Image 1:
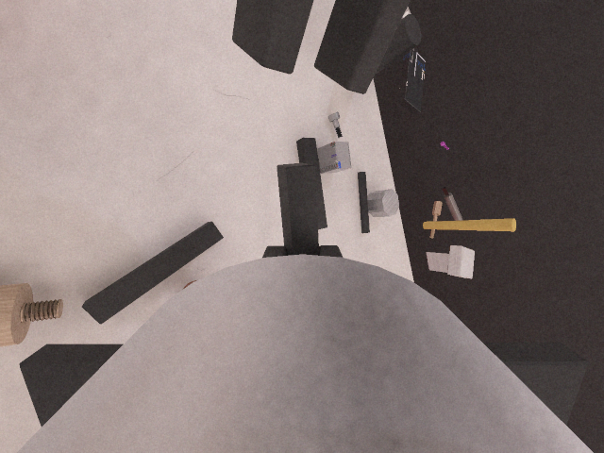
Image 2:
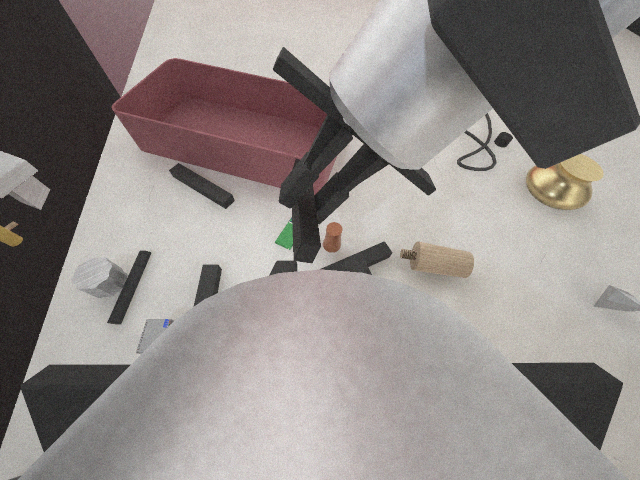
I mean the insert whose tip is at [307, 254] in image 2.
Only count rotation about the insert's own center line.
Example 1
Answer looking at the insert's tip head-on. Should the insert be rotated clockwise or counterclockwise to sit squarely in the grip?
Clockwise

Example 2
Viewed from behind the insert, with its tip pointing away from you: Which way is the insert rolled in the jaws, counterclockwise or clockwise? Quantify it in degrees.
Clockwise, 18.4 degrees

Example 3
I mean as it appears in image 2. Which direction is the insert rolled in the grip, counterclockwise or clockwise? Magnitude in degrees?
Counterclockwise, 18.4 degrees
